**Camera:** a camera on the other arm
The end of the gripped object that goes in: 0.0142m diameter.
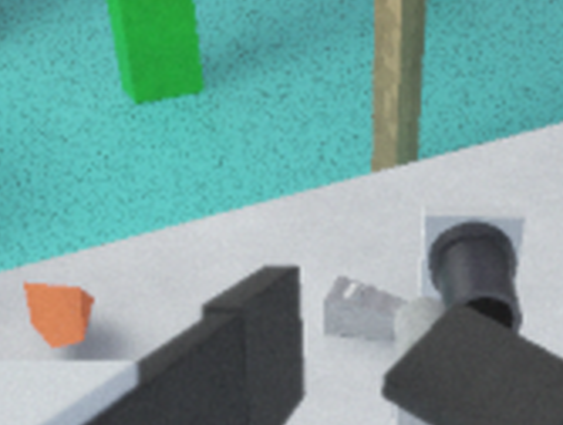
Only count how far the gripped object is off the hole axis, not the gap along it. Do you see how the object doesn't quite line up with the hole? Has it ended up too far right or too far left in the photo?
It's ended up too far left.
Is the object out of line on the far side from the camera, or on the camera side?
On the camera side, 7.4 mm.
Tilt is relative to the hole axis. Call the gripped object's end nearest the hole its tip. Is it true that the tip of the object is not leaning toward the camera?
Yes
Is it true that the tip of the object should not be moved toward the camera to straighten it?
No
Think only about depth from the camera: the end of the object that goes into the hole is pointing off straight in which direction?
Away from the camera
